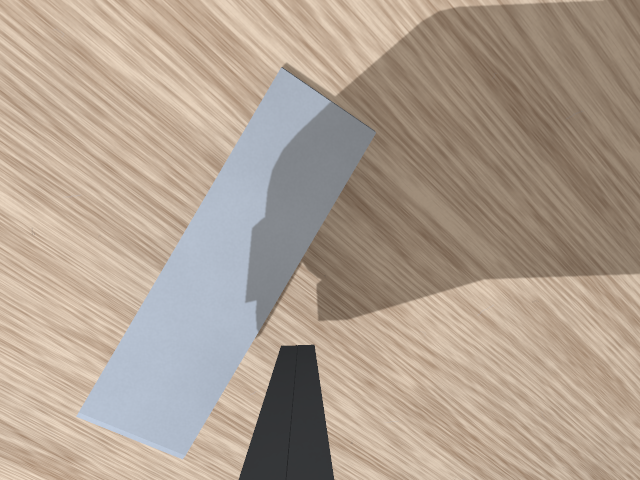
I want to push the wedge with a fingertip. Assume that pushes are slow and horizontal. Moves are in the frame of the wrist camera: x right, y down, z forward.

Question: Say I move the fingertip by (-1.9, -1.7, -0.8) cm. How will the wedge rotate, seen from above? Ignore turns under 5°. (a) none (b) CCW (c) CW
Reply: b
